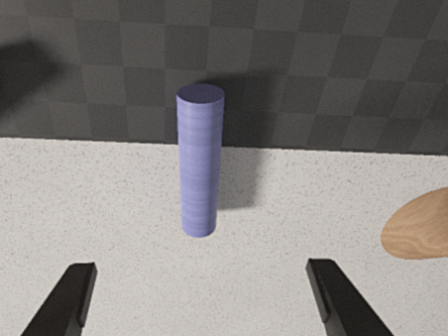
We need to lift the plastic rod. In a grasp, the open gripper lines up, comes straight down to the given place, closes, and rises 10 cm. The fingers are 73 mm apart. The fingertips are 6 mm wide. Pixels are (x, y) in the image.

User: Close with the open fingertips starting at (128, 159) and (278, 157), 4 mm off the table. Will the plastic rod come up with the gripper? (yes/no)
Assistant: yes
